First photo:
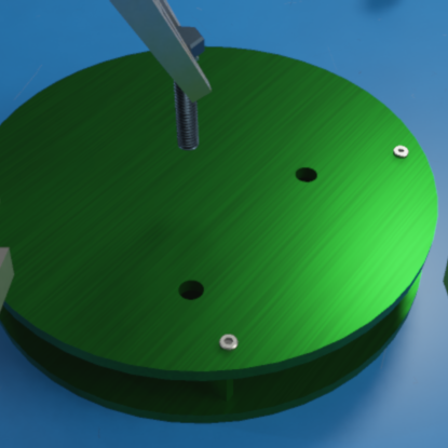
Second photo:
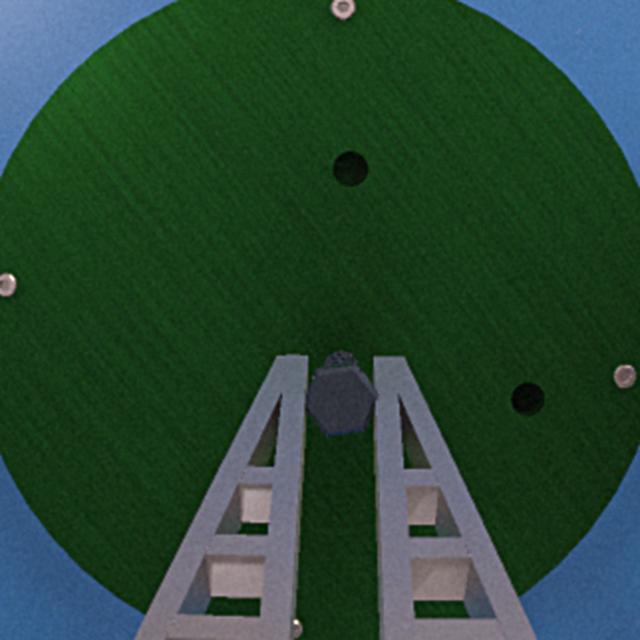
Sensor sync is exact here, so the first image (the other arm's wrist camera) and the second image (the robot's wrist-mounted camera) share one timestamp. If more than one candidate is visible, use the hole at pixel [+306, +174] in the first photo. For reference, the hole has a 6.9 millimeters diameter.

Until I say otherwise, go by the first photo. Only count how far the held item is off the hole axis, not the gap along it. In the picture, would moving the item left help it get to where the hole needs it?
No
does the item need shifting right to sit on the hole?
yes
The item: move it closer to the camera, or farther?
Farther
